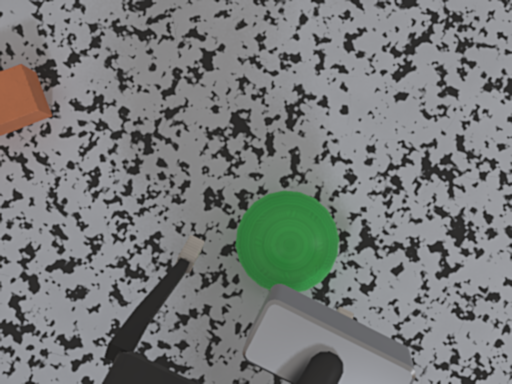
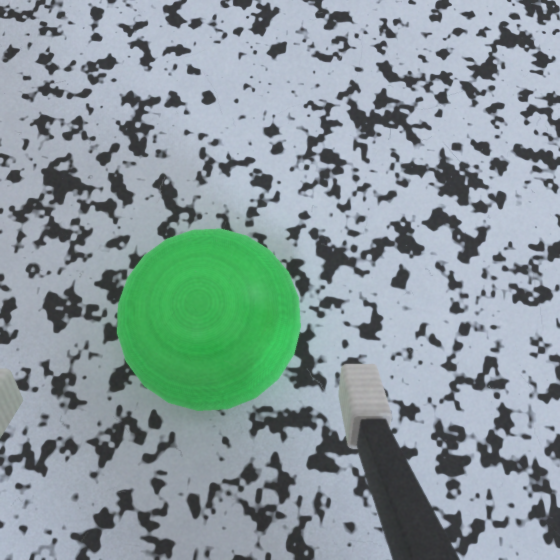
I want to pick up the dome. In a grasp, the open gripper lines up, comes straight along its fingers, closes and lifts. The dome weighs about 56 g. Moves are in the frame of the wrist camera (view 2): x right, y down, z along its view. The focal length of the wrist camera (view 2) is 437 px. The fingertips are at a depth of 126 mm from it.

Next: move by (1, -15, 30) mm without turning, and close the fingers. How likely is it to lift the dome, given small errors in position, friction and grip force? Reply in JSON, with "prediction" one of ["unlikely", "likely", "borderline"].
{"prediction": "borderline"}

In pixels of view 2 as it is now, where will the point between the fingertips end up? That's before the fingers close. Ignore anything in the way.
(203, 320)

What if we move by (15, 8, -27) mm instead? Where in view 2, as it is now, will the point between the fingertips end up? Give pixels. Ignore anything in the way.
(219, 445)

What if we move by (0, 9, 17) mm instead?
(192, 396)
